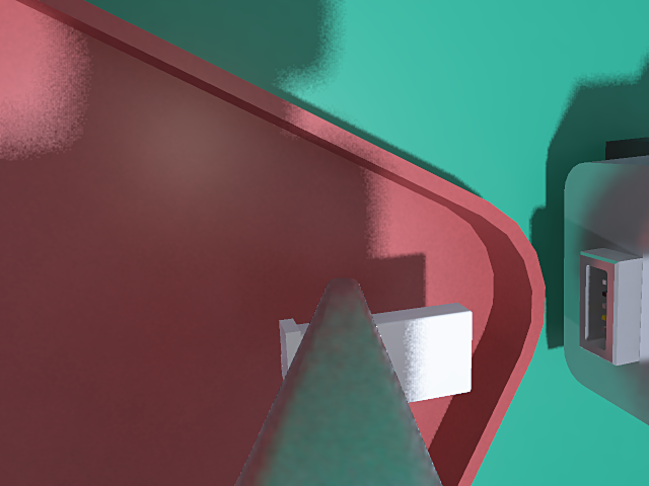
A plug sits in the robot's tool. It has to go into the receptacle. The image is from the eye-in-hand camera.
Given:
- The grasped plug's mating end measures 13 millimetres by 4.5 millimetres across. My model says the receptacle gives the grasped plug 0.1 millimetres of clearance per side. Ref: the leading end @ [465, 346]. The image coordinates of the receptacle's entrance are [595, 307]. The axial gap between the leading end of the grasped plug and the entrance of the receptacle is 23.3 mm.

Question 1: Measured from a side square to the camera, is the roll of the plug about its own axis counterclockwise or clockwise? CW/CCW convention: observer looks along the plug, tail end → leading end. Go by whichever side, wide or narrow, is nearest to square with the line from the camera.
clockwise
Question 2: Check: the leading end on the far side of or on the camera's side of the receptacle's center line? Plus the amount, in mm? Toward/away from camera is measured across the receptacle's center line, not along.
far side, 0.9 mm
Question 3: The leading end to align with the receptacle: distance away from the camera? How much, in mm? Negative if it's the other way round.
-0.9
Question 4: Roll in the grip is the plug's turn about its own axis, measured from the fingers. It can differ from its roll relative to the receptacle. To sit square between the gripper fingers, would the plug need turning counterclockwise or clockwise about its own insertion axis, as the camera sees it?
Clockwise
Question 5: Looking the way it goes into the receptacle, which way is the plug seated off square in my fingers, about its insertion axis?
Counterclockwise
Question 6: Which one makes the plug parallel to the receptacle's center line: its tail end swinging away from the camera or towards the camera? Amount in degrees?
away, 1°
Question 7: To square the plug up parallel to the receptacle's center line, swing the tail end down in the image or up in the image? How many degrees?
down, 2°
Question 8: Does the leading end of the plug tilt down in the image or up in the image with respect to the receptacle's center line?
down
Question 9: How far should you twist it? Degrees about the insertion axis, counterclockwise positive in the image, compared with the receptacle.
+2
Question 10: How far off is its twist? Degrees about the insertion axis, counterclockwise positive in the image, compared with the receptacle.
-2
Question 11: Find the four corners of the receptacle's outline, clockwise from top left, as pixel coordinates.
[586, 264], [607, 271], [605, 351], [585, 341]
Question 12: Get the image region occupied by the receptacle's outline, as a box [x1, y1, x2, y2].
[585, 264, 607, 351]
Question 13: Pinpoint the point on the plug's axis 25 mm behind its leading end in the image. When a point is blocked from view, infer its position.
[304, 372]
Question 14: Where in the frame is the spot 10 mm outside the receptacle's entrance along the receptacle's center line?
[541, 317]
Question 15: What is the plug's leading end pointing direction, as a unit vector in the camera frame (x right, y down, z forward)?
[0.97, -0.10, 0.24]
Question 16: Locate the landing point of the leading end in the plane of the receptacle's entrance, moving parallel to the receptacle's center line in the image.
[596, 321]
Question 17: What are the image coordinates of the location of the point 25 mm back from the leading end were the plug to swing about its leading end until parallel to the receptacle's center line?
[304, 377]
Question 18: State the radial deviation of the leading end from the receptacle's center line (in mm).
2.3 mm
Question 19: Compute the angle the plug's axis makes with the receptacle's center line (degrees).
2°
